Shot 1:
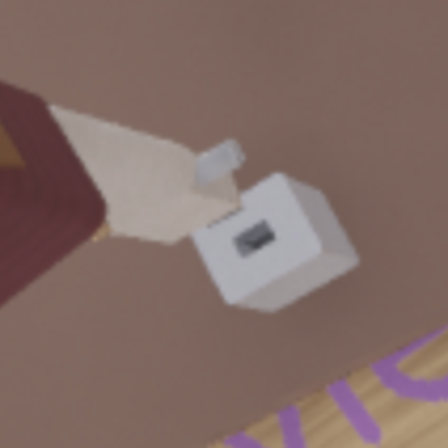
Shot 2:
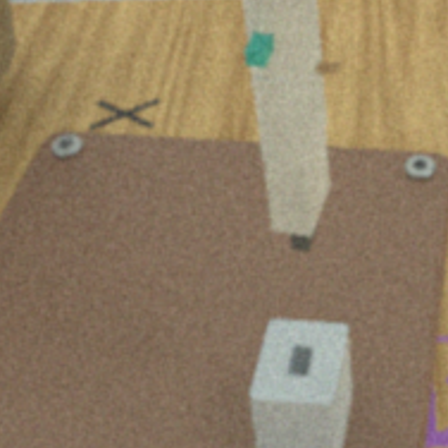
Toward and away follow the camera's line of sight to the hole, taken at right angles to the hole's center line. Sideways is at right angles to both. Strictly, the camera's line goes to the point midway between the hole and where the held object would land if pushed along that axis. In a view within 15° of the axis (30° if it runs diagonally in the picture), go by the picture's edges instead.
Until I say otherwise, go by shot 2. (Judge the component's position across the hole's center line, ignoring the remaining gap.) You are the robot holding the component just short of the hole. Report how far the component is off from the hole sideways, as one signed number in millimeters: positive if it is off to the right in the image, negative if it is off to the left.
+2 mm

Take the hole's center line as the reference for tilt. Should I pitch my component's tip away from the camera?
No.

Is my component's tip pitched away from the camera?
Yes.

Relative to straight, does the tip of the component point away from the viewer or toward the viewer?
away

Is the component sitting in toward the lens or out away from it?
out
